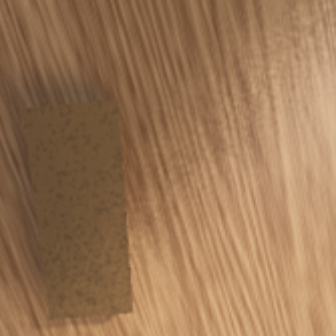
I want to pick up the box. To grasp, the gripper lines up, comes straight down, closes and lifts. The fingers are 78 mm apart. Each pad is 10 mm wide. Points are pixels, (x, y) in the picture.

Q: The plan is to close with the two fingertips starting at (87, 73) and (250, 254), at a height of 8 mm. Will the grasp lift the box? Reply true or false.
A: false
